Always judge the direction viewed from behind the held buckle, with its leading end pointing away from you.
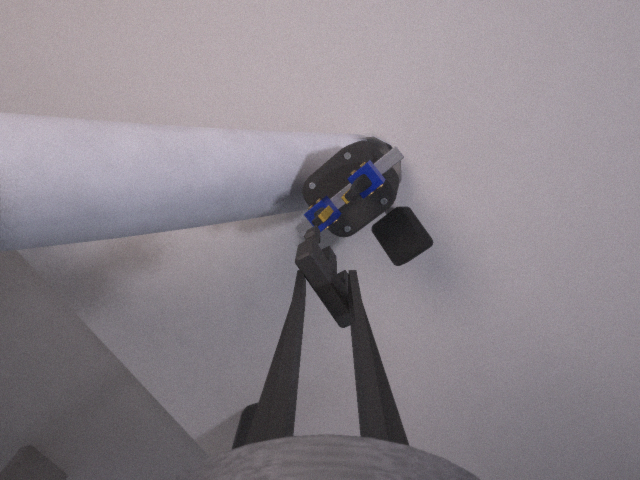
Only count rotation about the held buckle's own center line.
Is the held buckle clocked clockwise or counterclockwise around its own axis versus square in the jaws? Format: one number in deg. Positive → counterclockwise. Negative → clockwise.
30.4
